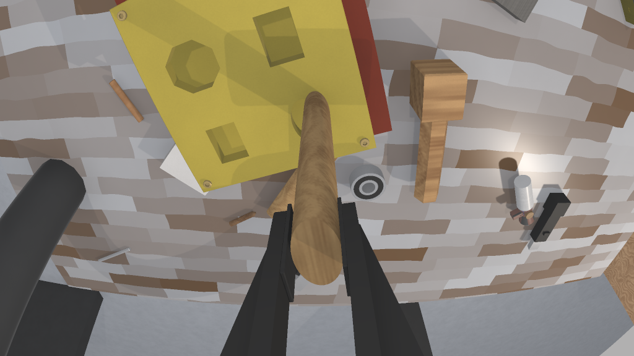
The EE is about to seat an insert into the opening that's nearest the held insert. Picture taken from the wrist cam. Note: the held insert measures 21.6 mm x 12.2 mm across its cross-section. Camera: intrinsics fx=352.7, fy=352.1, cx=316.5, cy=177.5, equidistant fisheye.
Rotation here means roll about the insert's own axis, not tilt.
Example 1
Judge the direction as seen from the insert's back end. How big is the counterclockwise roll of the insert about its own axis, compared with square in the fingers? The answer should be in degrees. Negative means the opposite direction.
0
